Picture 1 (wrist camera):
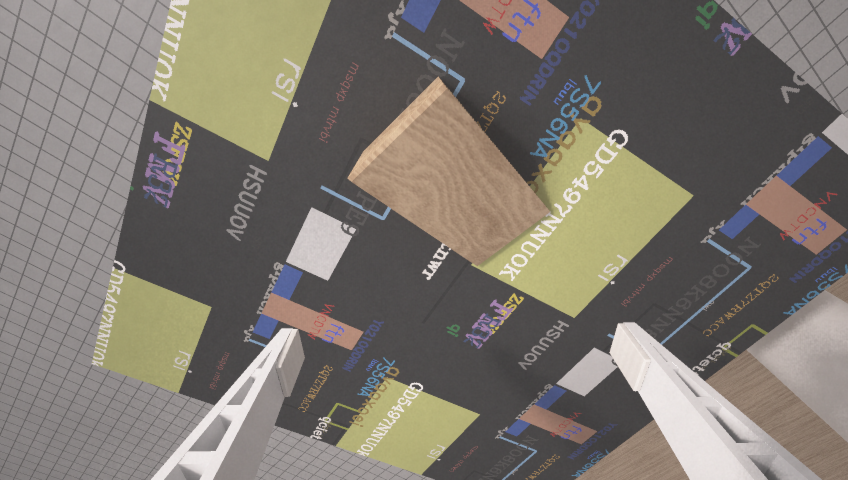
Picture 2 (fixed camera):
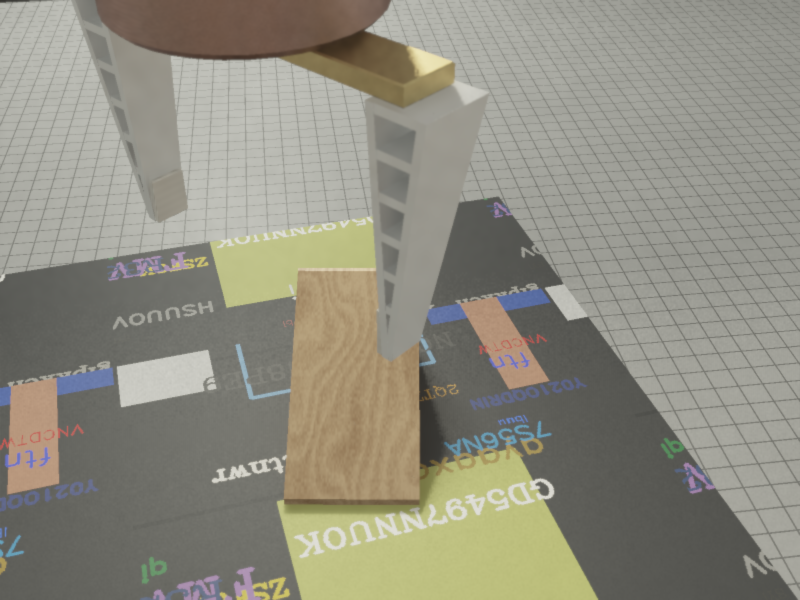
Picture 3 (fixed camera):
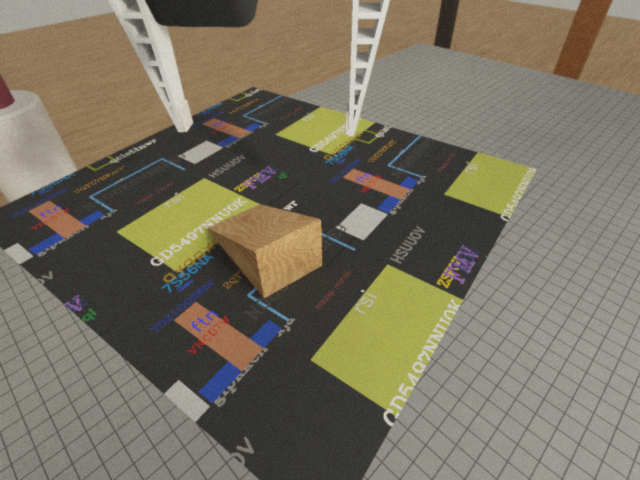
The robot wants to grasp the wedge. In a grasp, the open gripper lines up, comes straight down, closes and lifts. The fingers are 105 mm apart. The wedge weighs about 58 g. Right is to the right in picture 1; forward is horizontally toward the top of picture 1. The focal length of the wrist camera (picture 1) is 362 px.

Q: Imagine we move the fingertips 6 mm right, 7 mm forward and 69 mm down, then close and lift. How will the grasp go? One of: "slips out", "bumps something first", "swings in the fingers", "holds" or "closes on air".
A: slips out
